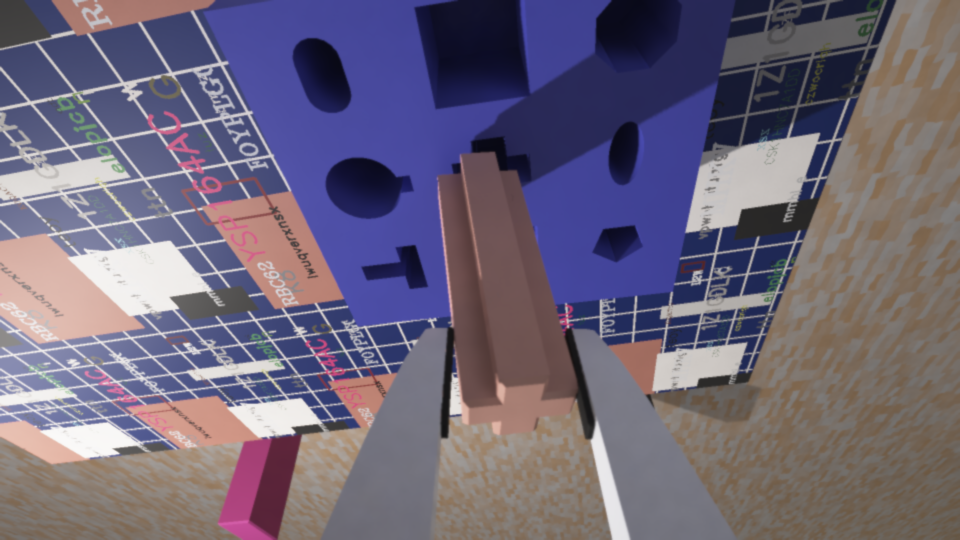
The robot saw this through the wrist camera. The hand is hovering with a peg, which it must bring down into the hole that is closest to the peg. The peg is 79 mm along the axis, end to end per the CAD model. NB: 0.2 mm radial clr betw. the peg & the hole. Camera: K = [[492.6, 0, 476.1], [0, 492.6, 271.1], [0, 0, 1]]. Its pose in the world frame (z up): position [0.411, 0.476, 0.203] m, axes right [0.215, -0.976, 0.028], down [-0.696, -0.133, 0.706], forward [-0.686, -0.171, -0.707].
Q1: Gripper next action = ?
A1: Swing the peg's rear end 5° to the left and 4° toward the viewer, pivoting on its tip. Twist it 9° anticlockwise, as seen from its rear end. Shift the peg 5.3 mm to the right. Then push it straight in.
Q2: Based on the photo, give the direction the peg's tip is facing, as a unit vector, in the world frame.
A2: [0.04, 0.10, -0.99]
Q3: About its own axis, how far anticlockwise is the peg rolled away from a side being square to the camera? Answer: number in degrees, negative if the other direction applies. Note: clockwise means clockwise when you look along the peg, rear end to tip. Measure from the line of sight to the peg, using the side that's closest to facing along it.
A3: -10
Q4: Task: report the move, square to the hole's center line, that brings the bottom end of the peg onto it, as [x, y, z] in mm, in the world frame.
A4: [1.9, -5.0, 0.0]
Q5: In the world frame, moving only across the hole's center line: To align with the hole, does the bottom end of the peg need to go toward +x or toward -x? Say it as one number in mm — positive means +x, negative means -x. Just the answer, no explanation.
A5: 1.9
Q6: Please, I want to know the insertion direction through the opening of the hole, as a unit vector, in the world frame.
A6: [0.00, 0.00, -1.00]
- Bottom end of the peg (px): [476, 183]
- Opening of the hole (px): [492, 172]
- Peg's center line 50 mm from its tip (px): [499, 304]
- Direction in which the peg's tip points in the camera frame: [-0.12, -0.74, 0.66]
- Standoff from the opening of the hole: 4.8 mm
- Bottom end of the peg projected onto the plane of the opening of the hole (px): [476, 175]
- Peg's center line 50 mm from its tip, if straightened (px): [482, 298]
